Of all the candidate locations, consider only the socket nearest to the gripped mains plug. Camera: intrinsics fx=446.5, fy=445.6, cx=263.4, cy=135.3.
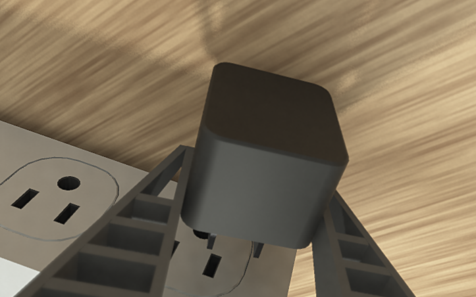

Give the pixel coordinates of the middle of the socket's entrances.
[197, 244]

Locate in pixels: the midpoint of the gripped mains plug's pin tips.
[234, 232]

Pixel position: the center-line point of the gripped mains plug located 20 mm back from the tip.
[251, 178]

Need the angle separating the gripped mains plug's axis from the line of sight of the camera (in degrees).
46

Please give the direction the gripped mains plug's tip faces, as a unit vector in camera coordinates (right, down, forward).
[-0.27, 0.81, 0.52]

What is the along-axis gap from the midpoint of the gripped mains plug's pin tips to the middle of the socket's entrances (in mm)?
7.1

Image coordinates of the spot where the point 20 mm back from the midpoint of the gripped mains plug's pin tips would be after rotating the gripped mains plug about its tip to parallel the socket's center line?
[250, 178]

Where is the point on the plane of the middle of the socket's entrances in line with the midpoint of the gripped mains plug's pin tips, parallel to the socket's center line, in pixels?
[228, 249]

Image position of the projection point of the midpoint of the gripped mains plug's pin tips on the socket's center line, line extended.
[201, 227]

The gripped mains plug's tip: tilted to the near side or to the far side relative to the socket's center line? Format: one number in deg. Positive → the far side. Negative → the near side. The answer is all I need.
-1

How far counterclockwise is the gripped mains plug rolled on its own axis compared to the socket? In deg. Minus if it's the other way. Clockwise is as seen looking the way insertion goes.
13

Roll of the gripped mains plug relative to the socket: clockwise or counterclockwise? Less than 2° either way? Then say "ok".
counterclockwise

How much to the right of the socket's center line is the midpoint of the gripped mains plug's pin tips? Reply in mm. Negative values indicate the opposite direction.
9.2

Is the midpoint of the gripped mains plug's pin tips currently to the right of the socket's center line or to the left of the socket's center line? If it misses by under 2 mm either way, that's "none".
right

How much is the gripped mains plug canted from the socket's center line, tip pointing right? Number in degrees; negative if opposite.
-1

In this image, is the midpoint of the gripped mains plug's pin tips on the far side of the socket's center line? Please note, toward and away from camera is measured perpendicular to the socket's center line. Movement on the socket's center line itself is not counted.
yes

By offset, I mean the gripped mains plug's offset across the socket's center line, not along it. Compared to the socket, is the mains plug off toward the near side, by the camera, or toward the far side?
Toward the far side, 1.5 mm.
